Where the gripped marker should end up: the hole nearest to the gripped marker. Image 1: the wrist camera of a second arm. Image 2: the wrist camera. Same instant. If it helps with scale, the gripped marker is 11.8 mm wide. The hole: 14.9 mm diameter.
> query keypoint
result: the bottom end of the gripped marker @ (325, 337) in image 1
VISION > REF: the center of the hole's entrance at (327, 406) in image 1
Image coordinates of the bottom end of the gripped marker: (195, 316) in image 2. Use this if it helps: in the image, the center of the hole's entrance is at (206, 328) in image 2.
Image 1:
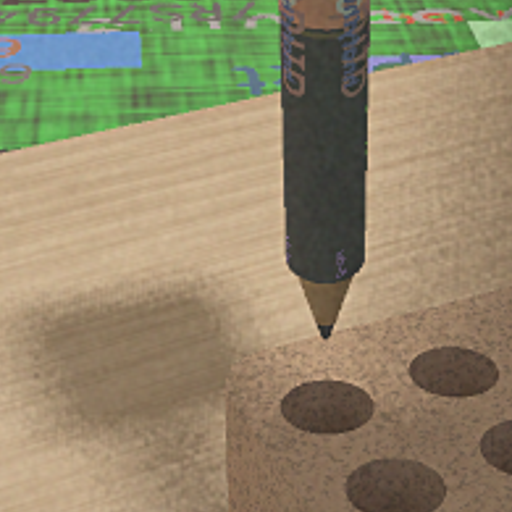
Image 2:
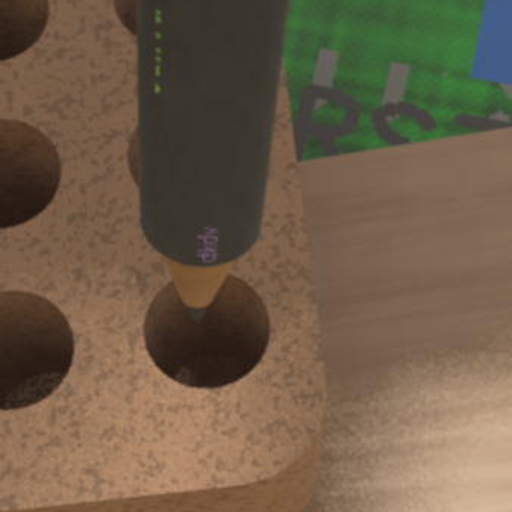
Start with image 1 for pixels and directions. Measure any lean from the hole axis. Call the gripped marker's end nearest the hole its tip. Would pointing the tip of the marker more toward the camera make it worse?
No
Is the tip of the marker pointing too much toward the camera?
No
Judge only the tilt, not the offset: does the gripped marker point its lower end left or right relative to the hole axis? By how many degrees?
0°
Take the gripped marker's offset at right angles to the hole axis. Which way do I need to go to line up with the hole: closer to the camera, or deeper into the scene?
Closer to the camera.
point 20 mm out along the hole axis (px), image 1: (328, 298)
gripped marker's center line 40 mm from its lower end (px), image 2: (210, 36)
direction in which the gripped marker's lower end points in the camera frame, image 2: [-0.09, 0.48, 0.88]
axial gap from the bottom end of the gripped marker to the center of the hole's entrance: 11 mm
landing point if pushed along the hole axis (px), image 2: (201, 352)
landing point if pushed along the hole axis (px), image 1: (325, 395)
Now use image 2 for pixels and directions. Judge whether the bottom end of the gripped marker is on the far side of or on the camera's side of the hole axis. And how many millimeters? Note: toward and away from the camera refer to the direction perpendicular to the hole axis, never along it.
camera's side, 3 mm
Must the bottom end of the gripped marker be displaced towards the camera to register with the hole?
no
